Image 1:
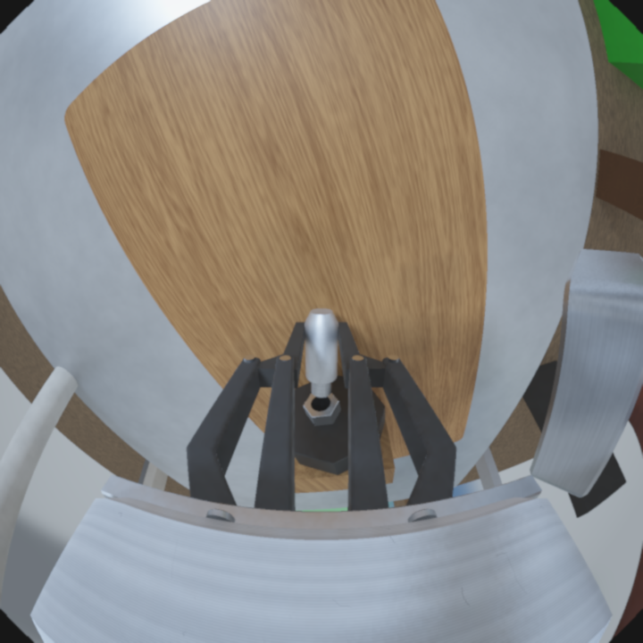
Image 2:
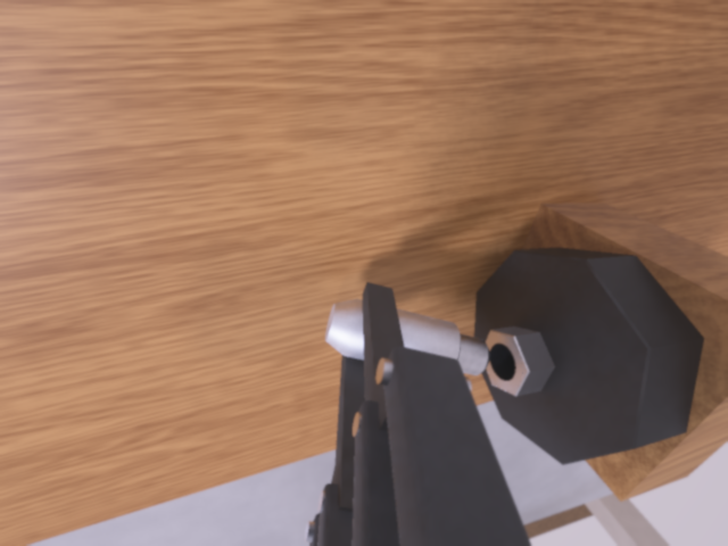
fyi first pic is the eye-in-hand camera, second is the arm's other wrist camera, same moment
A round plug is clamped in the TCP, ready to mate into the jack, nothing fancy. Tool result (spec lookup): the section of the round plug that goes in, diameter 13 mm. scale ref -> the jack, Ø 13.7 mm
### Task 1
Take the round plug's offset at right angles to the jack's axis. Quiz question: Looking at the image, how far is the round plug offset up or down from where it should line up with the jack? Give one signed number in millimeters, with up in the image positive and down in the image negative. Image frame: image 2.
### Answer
+2 mm

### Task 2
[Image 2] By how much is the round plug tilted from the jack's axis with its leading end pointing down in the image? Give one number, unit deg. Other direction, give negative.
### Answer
20.6

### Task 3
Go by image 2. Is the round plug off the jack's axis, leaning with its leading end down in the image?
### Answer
Yes

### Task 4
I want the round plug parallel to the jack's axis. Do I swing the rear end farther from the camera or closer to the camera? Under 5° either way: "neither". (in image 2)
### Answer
neither

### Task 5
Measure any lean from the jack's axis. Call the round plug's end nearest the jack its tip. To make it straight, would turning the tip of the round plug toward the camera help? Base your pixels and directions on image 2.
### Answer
No

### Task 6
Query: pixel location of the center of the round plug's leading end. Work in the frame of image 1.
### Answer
(321, 394)

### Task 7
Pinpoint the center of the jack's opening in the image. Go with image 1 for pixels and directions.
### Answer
(320, 403)

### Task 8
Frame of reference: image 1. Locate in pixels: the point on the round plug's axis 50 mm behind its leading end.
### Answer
(321, 321)

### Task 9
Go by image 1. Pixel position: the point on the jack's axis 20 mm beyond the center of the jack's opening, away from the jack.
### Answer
(315, 384)

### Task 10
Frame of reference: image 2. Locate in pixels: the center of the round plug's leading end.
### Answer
(482, 358)

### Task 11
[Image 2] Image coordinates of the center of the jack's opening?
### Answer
(502, 361)

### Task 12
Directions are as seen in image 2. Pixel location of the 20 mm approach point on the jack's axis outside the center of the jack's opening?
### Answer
(454, 370)

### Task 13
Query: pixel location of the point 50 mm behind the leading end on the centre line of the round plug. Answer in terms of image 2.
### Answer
(347, 326)

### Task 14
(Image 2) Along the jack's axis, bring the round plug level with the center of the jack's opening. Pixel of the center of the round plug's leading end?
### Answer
(501, 354)

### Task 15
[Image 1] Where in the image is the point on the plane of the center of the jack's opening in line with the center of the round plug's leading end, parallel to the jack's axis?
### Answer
(323, 400)

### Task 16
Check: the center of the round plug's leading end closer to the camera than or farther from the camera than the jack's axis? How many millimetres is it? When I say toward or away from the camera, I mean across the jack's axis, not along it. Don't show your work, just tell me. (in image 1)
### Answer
Farther, 1 mm

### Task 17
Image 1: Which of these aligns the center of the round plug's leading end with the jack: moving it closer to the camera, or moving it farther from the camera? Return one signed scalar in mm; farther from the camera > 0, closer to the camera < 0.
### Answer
-1
